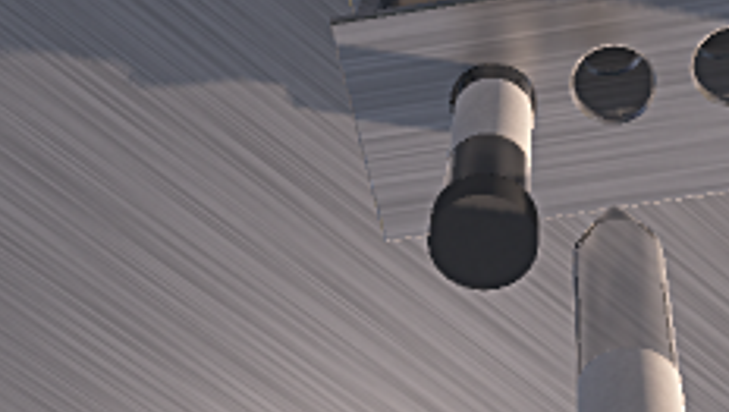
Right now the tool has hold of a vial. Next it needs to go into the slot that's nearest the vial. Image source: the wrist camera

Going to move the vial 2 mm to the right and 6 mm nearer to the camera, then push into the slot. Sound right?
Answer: No. Swing the vial's back end 2° nearer to the camera, pivoting on its tip. Then make that move, and guide it straight in.
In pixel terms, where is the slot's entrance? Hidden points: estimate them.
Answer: [613, 84]
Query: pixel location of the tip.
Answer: [614, 215]
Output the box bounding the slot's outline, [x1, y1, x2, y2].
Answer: [573, 47, 653, 121]
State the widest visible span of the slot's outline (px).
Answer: 81 px
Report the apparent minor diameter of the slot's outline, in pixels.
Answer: 73 px
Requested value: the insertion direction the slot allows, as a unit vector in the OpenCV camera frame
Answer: [0.00, -0.47, 0.88]
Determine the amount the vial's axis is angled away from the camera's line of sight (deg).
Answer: 32°
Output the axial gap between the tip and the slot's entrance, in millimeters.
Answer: 30 mm
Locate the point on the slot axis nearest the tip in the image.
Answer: [622, 177]
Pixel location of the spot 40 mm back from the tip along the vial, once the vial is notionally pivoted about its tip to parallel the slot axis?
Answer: [630, 396]
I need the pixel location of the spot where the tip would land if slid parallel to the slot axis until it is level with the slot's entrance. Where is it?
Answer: [605, 119]
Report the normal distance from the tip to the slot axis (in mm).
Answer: 6 mm
